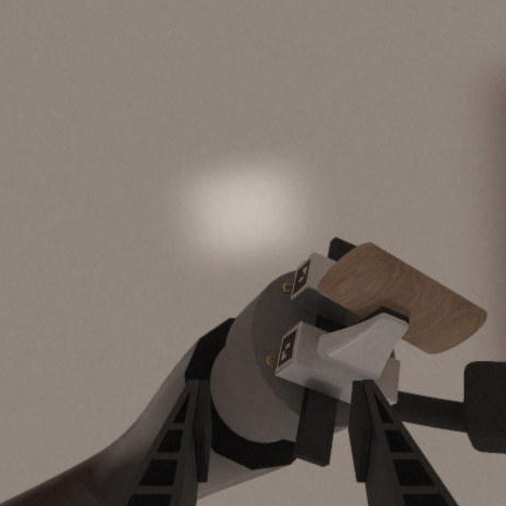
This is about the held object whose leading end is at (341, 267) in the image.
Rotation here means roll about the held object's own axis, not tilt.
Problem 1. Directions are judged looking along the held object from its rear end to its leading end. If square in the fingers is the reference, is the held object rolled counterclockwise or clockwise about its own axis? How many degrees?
clockwise, 6.7°
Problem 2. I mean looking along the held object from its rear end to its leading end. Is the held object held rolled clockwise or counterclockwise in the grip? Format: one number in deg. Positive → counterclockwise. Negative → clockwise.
-6.7
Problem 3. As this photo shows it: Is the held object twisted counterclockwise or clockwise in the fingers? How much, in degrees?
counterclockwise, 6.7°
